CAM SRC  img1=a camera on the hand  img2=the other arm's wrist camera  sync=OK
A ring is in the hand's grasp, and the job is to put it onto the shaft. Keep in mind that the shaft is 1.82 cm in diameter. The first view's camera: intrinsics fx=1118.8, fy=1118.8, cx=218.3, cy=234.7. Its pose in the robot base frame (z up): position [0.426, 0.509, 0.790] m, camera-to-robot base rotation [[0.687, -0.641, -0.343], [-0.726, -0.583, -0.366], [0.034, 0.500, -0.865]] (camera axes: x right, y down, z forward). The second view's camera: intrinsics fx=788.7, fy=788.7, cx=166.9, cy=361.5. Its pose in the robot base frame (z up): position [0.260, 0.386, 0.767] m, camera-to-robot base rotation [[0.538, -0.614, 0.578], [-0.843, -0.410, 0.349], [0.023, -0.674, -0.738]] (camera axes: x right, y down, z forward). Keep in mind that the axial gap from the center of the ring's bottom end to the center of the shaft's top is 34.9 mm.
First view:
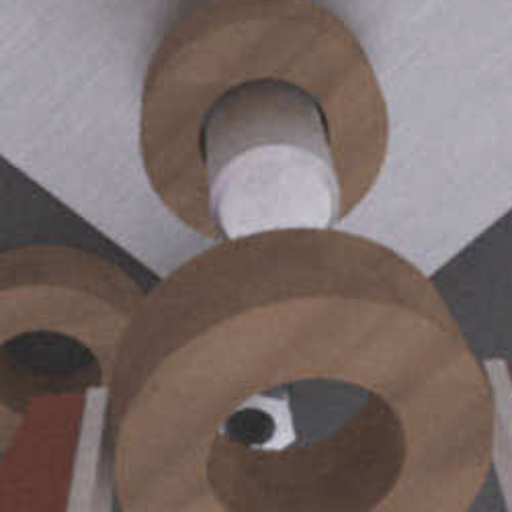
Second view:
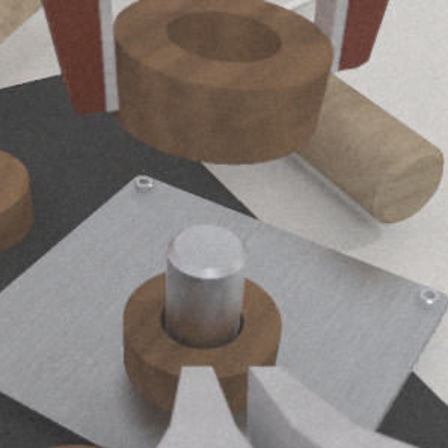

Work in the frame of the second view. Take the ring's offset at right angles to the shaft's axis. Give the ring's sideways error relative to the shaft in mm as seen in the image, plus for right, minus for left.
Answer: -0.9 mm
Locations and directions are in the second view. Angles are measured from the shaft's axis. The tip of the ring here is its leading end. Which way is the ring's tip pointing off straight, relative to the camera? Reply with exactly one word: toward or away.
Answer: toward
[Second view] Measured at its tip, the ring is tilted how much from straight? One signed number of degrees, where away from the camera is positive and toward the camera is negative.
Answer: -2°
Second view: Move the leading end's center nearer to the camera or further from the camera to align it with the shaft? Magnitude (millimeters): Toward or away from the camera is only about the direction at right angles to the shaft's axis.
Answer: further, 2.6 mm
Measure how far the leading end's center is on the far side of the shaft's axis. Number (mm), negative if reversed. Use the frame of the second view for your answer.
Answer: -2.6
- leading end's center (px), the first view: [285, 378]
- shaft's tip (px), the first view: [275, 209]
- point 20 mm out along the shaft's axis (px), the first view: [288, 288]
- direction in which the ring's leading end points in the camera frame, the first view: [-0.11, -0.49, 0.87]
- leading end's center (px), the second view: [213, 108]
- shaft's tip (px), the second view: [207, 246]
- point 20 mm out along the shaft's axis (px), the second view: [213, 169]
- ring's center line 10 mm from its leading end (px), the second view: [221, 57]
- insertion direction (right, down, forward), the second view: [-0.02, 0.67, 0.74]
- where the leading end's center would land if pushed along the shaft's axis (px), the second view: [203, 253]
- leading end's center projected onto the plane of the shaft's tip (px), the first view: [263, 224]
